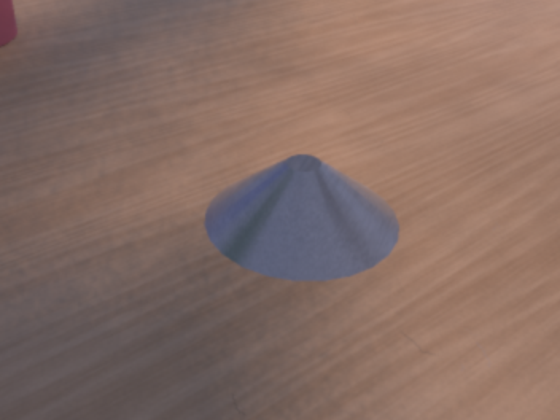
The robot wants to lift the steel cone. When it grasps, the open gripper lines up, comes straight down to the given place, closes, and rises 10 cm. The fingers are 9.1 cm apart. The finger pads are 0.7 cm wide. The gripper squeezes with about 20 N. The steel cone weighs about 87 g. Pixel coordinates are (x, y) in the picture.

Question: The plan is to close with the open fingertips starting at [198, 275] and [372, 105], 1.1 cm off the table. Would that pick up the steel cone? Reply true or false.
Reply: false
